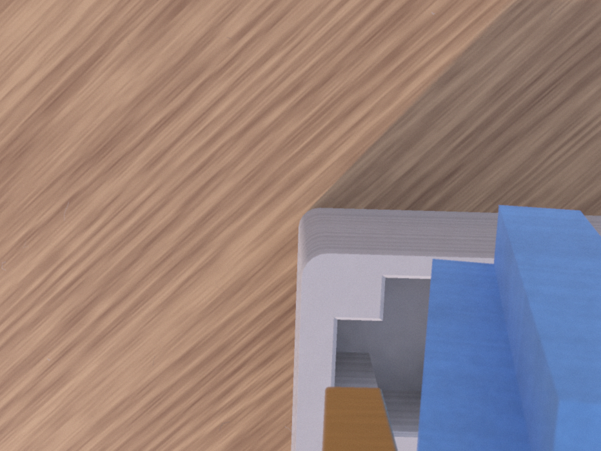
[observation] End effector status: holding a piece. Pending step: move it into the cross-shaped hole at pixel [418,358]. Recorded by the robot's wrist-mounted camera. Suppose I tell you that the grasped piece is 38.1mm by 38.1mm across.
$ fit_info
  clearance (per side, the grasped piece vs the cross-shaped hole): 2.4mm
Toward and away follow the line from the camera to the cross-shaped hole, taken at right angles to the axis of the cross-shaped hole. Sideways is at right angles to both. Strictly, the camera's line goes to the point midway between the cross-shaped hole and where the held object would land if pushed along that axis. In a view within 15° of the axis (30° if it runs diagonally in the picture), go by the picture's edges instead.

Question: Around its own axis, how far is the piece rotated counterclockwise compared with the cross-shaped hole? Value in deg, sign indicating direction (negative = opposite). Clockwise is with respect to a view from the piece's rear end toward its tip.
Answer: 0
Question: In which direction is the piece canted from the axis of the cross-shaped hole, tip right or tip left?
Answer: Right
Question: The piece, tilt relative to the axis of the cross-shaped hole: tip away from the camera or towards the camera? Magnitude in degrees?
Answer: Away, 7°
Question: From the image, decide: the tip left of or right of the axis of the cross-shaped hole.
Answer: Right
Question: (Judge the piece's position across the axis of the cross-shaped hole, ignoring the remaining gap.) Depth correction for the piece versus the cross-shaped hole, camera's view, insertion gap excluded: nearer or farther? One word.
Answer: farther
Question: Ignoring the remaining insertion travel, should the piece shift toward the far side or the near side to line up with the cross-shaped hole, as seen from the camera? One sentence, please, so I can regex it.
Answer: It should shift toward the far side.
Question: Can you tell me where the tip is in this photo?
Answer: [529, 303]
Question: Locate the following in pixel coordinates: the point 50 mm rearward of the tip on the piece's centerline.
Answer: [566, 423]
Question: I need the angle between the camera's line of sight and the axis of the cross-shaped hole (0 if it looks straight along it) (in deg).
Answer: 26°
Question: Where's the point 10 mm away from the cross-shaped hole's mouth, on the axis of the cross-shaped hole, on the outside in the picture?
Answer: [425, 375]
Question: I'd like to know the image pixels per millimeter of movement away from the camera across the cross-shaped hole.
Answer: 3.6
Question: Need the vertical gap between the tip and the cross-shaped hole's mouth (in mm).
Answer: 44.2 mm
